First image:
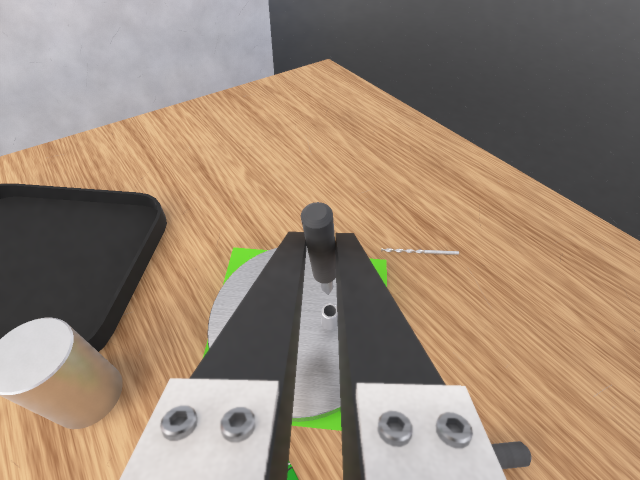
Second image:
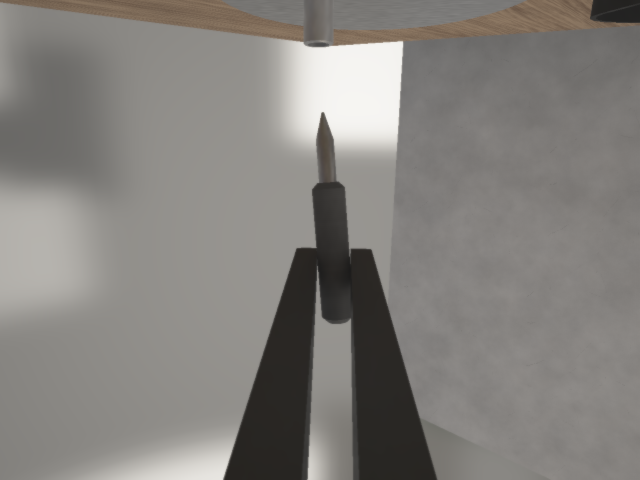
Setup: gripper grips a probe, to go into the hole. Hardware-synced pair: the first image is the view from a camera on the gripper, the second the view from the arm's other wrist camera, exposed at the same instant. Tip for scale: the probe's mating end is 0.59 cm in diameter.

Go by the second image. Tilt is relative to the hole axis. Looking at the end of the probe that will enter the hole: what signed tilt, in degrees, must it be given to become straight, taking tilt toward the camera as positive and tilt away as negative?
3°
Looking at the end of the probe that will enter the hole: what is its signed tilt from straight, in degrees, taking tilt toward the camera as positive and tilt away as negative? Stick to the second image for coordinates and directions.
-3°
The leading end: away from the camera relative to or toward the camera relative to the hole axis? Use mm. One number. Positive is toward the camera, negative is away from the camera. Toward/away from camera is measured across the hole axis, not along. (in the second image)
0.0
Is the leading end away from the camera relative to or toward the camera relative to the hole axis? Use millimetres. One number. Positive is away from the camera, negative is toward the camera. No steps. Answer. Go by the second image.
0.0
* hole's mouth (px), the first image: (329, 310)
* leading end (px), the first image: (328, 294)
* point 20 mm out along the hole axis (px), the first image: (331, 294)
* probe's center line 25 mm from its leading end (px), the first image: (325, 271)
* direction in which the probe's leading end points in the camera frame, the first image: [0.08, 0.52, 0.85]
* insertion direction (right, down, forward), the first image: [-0.01, 0.57, 0.82]
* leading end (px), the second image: (322, 112)
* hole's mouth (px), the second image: (318, 44)
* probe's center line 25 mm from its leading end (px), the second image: (328, 189)
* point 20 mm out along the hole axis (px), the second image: (318, 110)
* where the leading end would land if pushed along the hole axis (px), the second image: (323, 44)
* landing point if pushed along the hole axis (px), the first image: (327, 310)
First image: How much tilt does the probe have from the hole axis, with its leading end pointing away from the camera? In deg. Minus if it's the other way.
+3
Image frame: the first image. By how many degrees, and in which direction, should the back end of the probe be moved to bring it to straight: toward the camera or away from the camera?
3°, away from the camera
